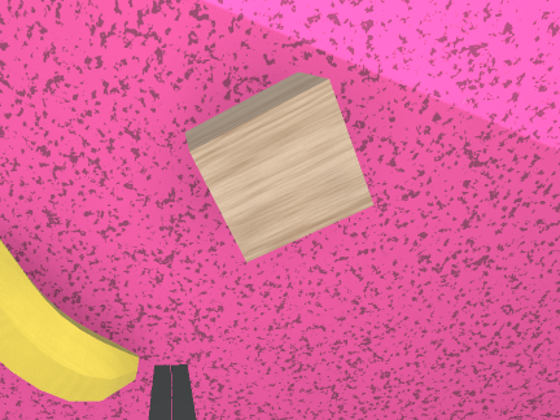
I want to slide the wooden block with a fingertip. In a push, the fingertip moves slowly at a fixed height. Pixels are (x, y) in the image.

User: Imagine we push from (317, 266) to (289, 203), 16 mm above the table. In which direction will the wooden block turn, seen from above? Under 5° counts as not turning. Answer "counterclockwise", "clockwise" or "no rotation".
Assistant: no rotation
